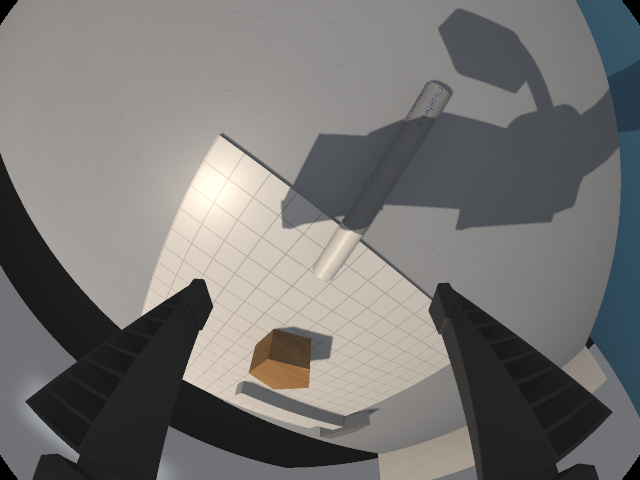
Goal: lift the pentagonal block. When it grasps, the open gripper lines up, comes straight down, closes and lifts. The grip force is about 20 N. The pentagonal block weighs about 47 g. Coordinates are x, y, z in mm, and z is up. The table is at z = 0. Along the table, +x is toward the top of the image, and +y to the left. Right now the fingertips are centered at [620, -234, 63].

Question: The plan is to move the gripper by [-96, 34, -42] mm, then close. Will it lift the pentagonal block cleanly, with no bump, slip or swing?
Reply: No

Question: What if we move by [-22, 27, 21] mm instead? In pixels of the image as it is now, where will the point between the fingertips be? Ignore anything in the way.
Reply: [262, 361]

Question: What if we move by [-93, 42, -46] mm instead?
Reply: [272, 341]
